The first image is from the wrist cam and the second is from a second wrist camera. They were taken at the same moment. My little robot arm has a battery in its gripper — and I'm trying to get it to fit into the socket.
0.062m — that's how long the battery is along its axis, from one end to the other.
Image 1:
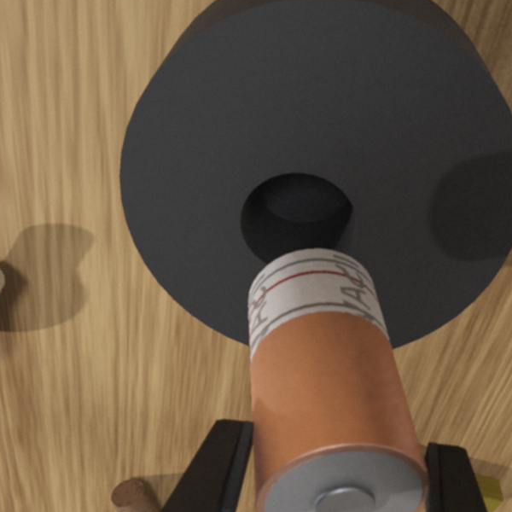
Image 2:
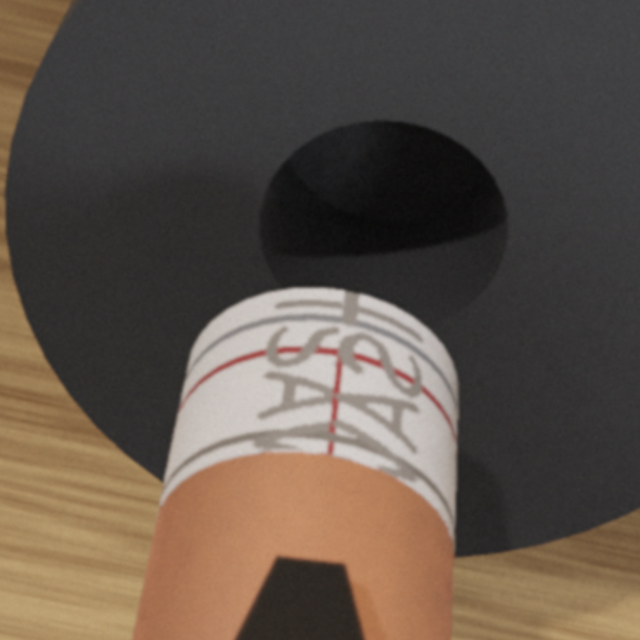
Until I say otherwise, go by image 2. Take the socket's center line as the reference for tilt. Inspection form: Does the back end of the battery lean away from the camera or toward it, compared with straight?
The back end leans 7° away from the camera.
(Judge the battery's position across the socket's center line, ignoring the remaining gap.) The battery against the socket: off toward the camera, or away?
away
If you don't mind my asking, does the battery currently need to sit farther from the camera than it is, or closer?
closer
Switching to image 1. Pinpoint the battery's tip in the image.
[312, 300]
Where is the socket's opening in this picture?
[298, 225]
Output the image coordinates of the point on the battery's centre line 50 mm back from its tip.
[336, 455]
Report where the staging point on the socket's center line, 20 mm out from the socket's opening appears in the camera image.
[295, 265]
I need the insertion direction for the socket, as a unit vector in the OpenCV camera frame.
[0.00, -0.62, 0.79]
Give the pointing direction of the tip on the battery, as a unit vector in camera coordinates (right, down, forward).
[-0.13, -0.62, 0.78]
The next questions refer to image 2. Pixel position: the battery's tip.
[322, 386]
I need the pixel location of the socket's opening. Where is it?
[382, 233]
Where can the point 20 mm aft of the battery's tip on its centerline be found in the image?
[307, 515]
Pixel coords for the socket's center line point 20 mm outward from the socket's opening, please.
[375, 322]
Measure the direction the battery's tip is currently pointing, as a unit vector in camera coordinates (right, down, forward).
[0.10, -0.76, 0.64]
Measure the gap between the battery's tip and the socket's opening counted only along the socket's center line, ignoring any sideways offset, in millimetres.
27.4 mm
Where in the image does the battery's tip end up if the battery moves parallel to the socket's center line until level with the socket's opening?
[336, 259]
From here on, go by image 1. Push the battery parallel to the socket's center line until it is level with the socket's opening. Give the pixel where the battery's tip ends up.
[314, 243]
